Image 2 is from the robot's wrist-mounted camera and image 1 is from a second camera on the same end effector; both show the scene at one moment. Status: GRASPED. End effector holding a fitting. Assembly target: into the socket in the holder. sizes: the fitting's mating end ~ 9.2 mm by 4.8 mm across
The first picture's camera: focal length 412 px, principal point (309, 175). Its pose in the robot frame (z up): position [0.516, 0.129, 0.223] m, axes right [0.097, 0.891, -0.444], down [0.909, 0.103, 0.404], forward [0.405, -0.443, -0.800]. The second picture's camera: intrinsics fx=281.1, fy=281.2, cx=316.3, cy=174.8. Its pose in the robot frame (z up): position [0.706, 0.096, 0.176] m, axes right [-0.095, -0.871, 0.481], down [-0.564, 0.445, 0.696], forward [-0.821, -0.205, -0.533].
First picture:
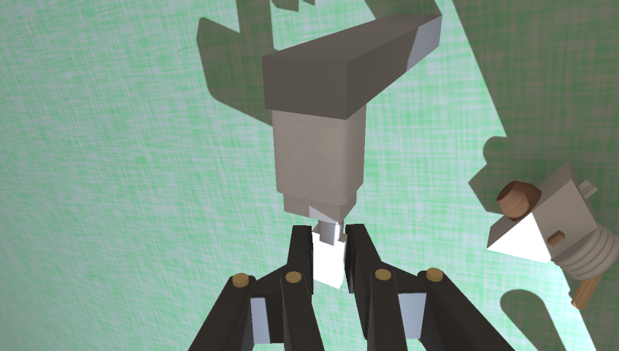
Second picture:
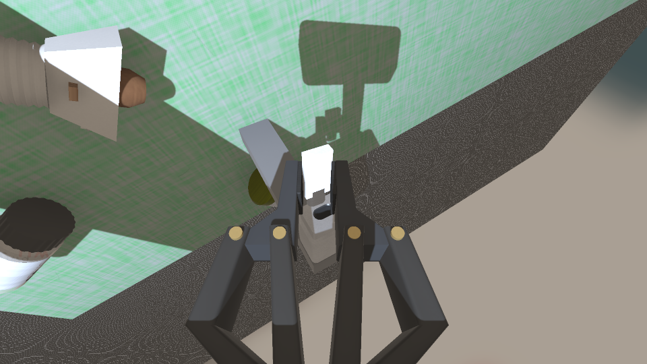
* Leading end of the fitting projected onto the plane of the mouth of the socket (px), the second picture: (316, 208)
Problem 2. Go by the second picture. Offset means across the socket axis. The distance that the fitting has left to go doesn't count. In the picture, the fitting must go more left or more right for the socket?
More right
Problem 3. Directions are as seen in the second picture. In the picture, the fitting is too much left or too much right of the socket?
Too much left
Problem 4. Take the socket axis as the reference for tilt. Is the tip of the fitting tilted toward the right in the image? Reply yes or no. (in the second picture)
no
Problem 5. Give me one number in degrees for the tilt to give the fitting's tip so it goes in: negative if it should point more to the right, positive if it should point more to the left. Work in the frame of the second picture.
-2.6°
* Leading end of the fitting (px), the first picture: (331, 218)
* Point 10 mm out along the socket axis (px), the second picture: (323, 201)
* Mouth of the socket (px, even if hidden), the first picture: (320, 206)
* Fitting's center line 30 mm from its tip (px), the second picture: (317, 153)
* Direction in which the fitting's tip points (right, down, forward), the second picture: [-0.02, 0.72, 0.69]
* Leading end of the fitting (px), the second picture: (315, 201)
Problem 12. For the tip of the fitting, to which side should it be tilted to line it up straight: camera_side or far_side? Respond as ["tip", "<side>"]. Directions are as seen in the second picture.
["tip", "far_side"]
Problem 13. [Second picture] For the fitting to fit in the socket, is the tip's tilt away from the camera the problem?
No
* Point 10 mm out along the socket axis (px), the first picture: (320, 231)
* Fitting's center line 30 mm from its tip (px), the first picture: (326, 277)
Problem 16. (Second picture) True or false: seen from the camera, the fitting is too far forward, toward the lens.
False
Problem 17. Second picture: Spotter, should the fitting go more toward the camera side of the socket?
Yes
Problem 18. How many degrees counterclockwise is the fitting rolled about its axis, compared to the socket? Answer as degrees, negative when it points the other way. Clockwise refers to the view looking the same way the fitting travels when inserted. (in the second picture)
-1.3
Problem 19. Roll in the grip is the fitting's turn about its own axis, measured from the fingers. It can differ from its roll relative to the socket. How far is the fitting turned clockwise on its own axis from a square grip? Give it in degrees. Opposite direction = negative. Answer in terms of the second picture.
-27.5
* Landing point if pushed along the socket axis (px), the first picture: (331, 202)
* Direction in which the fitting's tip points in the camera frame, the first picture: [0.03, -0.81, -0.58]
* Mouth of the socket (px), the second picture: (323, 211)
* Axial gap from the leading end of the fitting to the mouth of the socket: 6.2 mm
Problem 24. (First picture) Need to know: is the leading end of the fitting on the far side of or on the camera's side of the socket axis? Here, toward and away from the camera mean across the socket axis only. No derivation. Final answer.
Far side
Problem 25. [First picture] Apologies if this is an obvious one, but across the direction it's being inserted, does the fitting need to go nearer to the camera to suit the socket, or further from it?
nearer
